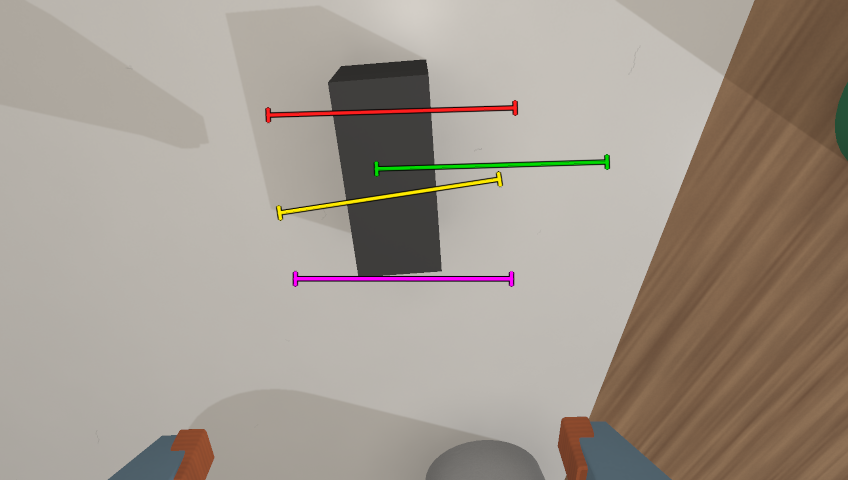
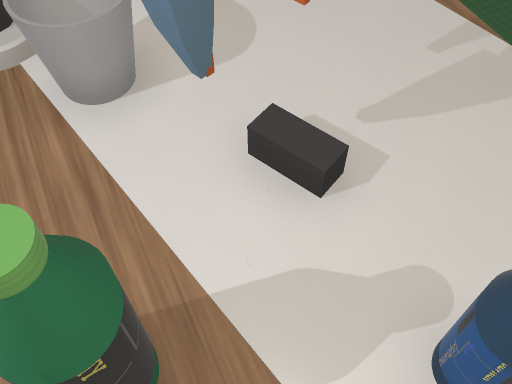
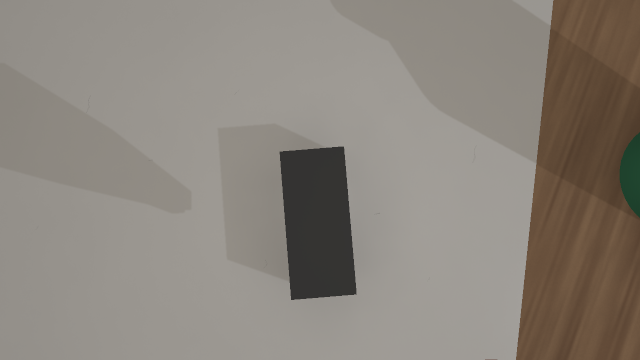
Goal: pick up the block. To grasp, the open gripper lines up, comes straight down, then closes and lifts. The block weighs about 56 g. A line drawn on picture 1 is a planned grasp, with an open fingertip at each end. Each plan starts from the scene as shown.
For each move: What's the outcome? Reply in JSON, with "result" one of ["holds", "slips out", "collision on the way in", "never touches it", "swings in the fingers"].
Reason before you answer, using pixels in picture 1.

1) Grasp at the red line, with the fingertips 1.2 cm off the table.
Open fingertips: (268, 115) and (515, 107)
Way in: clear.
The fingers overlap it by 1.9 cm from their tips.
Width at the pads: 2.9 cm
Once gripped, the pads press on it head-on.
Weight: about 56 g
Center of mass: (391, 169), 1.9 cm horizontally from the middle of where it's gripped
The pads can hold that.
Answer: {"result": "holds"}

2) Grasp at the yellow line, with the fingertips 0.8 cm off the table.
Open fingertips: (279, 212) and (499, 179)
Way in: clear.
The fingers overlap it by 2.3 cm from their tips.
Width at the pads: 3.0 cm
Once gripped, the pads press on it about 5° from head-on.
Weight: about 56 g
Center of mass: (391, 169), 1.3 cm horizontally from the middle of where it's gripped
The pads can hold that.
Answer: {"result": "holds"}
